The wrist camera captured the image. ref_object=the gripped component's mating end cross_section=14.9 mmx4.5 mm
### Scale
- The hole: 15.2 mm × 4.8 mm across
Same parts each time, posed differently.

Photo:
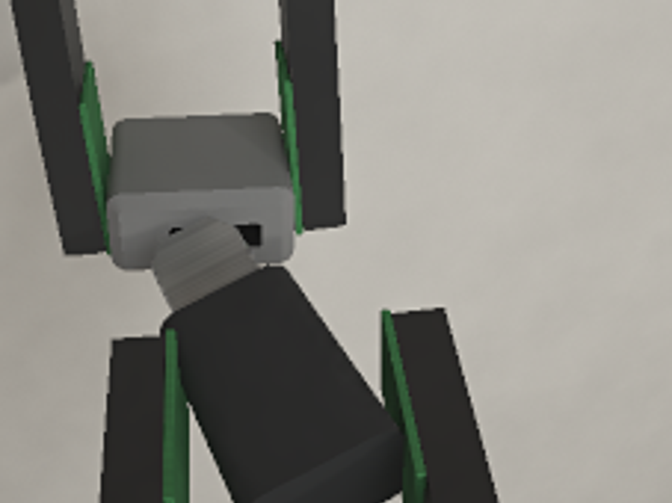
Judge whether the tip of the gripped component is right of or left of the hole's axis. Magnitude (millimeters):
Left, 4.9 mm
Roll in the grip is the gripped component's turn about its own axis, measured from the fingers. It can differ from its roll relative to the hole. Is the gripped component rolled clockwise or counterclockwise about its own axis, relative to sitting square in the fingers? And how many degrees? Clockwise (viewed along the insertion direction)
Counterclockwise, 12.2 deg
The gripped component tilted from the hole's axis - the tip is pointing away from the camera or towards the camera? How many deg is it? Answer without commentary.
Towards, 3.9 deg
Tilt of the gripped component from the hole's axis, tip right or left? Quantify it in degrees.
Left, 17.8 deg
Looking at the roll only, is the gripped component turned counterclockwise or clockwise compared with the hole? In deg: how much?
Counterclockwise, 17.4 deg
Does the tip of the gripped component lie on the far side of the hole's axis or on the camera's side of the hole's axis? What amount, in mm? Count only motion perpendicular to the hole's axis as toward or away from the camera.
Camera's side, 2.3 mm
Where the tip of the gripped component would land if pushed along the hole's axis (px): [185, 228]

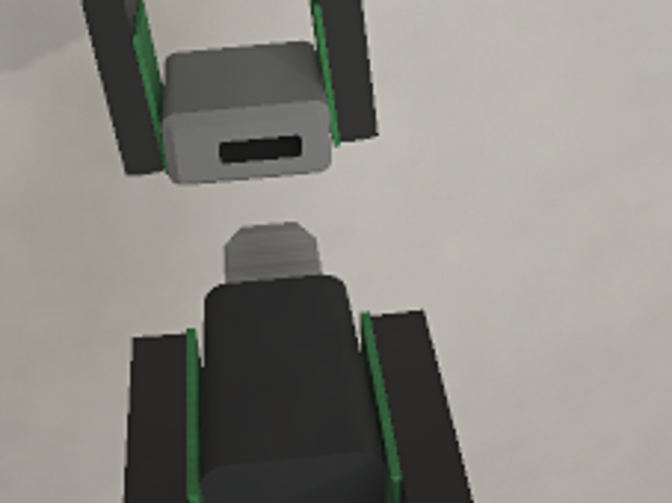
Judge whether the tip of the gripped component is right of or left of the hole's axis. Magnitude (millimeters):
0.0 mm
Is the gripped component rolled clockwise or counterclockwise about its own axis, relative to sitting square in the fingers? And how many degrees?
0.0 deg
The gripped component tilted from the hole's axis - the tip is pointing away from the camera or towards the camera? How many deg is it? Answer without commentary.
0.0 deg
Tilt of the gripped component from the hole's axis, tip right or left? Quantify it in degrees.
0.0 deg
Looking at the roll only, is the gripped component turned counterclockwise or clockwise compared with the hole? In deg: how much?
0.0 deg
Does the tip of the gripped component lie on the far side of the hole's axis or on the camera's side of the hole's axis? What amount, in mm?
0.0 mm
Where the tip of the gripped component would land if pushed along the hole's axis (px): [260, 149]

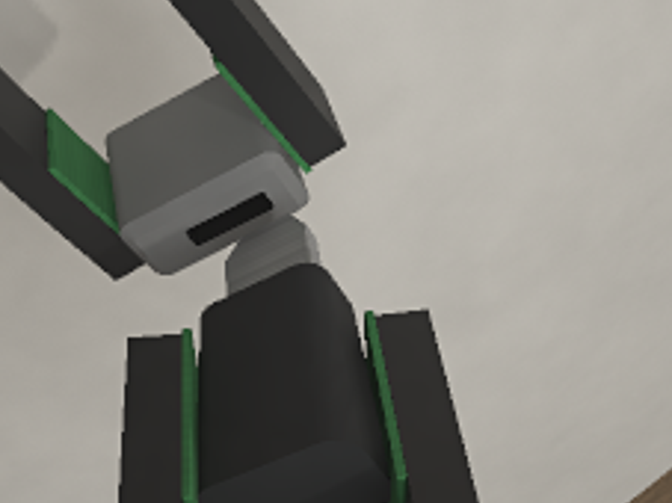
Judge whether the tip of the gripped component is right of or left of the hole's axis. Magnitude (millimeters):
Right, 5.6 mm
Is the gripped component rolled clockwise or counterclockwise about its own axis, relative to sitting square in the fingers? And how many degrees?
Counterclockwise, 25.5 deg
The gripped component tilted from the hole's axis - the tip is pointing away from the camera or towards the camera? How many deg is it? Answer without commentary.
Away, 11.0 deg
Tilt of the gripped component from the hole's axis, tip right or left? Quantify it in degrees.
Right, 7.2 deg
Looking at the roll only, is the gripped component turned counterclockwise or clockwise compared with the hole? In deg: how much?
Counterclockwise, 2.1 deg
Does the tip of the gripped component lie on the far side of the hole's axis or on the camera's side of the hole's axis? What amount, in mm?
Camera's side, 0.5 mm
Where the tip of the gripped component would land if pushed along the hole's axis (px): [261, 208]

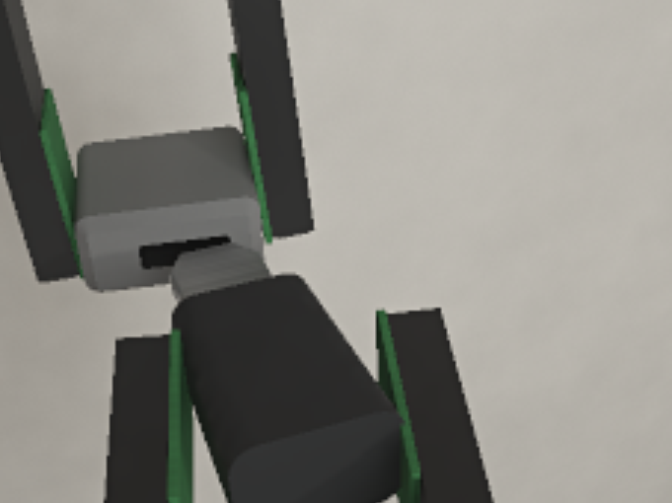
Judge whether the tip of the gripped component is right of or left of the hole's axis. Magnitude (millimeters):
Right, 3.5 mm
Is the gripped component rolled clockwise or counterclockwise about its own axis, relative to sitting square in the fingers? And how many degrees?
Clockwise, 0.2 deg
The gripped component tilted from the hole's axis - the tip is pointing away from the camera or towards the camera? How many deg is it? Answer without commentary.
Away, 4.2 deg
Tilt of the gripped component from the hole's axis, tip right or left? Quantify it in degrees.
Left, 9.6 deg
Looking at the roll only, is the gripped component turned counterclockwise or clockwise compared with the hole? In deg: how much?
Clockwise, 0.1 deg
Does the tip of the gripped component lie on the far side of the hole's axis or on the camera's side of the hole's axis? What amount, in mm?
Far side, 0.5 mm
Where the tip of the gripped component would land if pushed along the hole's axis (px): [206, 251]

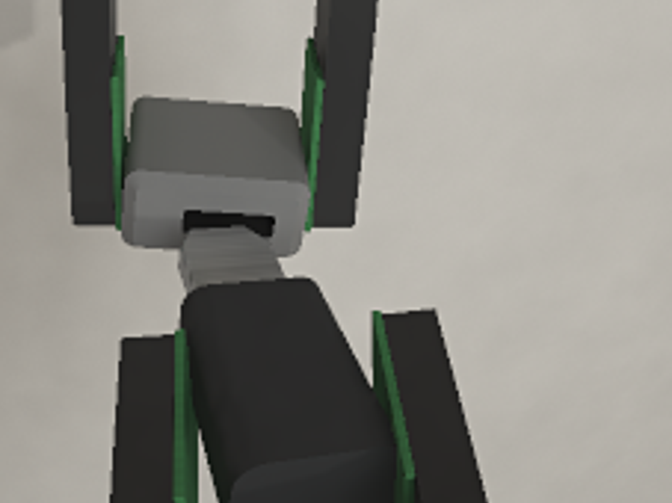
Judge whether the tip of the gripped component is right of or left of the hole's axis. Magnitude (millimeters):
Left, 2.0 mm
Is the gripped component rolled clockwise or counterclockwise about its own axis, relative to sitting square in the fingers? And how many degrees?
Clockwise, 11.0 deg
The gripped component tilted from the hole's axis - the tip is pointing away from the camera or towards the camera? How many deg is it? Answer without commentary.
Towards, 0.6 deg
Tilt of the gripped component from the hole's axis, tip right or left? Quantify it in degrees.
Left, 11.8 deg
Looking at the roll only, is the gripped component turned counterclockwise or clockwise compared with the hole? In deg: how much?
Counterclockwise, 0.7 deg
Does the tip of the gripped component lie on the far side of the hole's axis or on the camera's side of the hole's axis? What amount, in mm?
Camera's side, 0.3 mm
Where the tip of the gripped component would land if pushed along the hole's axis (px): [216, 223]

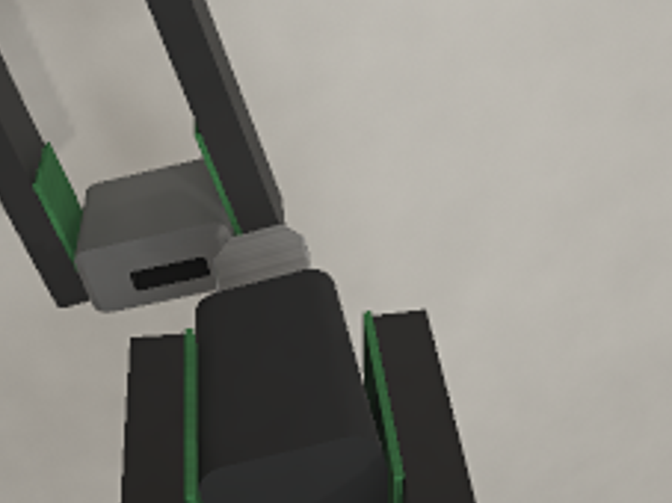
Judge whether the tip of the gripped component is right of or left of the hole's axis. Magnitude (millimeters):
Right, 15.6 mm
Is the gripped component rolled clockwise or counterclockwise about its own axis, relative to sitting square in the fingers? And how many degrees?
Counterclockwise, 9.9 deg
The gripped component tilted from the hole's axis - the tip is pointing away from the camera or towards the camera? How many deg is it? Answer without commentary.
Away, 0.6 deg
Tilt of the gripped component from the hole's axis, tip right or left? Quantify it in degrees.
Left, 2.5 deg
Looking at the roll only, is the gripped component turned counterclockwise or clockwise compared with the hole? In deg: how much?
Counterclockwise, 0.4 deg
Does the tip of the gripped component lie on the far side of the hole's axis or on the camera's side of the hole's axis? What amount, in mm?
Camera's side, 22.3 mm
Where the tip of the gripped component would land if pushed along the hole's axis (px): [254, 175]

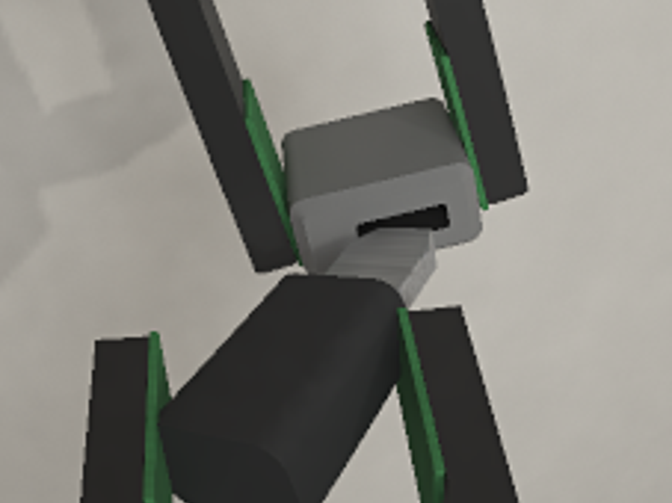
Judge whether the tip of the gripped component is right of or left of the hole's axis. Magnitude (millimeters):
Right, 0.1 mm
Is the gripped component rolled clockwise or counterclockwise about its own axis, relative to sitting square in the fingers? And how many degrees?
Counterclockwise, 15.5 deg
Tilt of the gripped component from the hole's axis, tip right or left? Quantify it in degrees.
Right, 33.2 deg
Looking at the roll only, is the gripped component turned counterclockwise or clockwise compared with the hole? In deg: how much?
Counterclockwise, 5.1 deg
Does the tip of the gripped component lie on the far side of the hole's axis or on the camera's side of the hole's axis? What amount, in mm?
0.0 mm
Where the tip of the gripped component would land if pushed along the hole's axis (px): [403, 226]

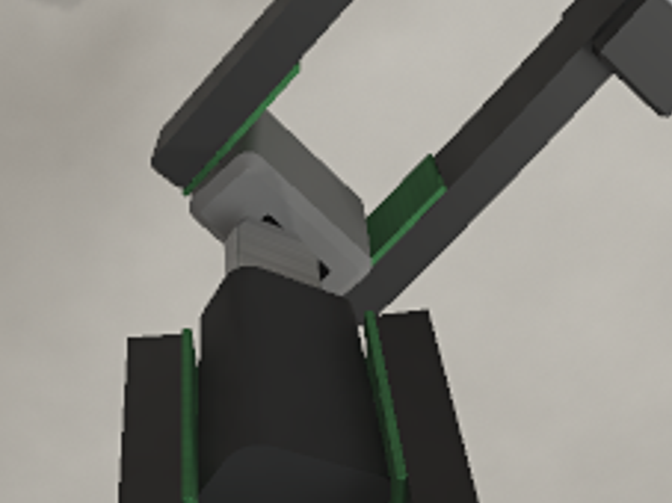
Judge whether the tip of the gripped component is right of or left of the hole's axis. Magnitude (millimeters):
Left, 3.6 mm
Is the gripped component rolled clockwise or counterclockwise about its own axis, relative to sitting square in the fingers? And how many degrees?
Clockwise, 31.7 deg
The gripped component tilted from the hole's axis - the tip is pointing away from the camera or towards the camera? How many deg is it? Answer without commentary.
Towards, 11.6 deg
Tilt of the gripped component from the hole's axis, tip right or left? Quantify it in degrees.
Left, 5.5 deg
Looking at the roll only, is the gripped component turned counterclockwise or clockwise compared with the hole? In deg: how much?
Counterclockwise, 17.6 deg
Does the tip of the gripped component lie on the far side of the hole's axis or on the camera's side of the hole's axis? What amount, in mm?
Camera's side, 4.2 mm
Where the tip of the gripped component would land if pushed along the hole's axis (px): [269, 228]
